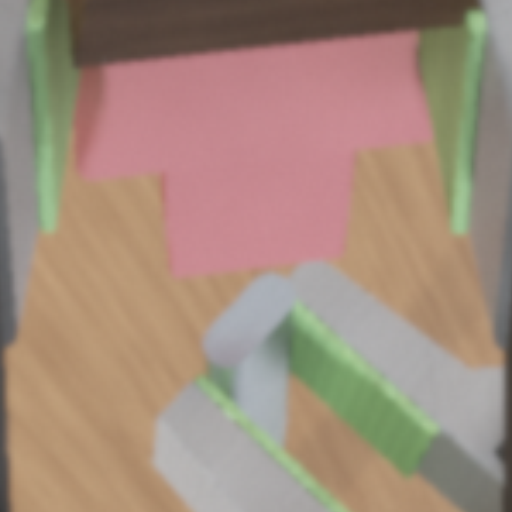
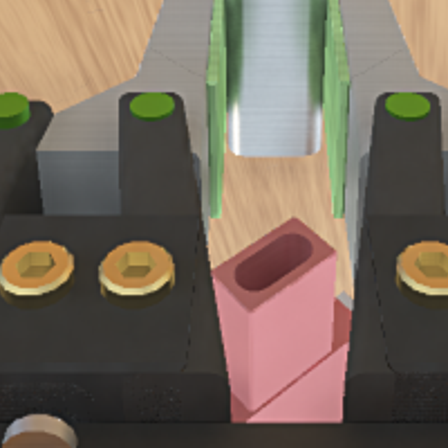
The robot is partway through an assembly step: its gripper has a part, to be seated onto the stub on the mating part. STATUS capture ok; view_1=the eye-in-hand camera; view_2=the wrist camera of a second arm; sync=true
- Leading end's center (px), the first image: (251, 223)
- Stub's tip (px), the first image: (249, 319)
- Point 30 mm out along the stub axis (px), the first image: (252, 199)
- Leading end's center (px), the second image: (273, 261)
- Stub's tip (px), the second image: (274, 142)
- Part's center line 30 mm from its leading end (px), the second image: (272, 381)
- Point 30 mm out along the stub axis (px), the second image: (273, 284)
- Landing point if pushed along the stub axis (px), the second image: (275, 142)
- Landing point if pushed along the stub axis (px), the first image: (249, 319)
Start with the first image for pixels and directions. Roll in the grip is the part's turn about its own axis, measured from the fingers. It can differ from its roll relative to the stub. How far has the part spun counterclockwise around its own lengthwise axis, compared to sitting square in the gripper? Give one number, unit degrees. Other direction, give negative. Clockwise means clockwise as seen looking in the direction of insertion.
8
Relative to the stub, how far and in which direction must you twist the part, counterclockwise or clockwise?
Twist it 41° counterclockwise.
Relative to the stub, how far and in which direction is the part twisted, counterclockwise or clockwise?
It's twisted 41° clockwise.
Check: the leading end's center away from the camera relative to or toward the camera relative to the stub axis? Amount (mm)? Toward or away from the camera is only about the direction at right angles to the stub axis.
0 mm
